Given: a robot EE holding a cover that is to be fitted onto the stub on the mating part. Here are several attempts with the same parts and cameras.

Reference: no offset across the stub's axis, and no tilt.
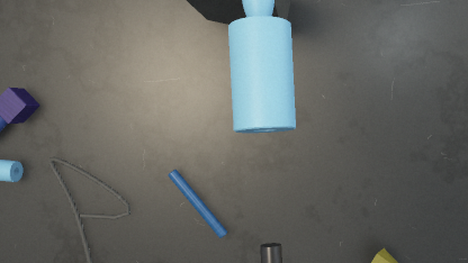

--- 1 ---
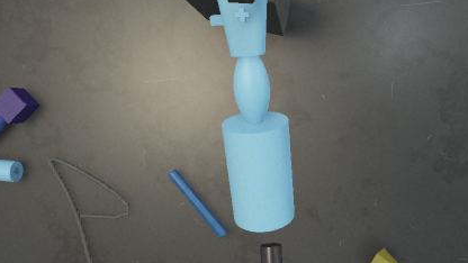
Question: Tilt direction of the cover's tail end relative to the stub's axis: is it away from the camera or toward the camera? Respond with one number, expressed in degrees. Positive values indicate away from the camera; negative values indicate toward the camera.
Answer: -24.4

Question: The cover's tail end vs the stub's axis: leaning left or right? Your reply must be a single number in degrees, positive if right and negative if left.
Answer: -2.2

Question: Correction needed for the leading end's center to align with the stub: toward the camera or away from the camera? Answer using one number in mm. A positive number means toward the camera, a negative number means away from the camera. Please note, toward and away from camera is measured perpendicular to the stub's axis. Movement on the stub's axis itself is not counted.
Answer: 2.9
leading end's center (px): (264, 216)
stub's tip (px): (270, 245)
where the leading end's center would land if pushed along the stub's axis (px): (265, 243)
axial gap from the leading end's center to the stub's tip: 6.7 mm
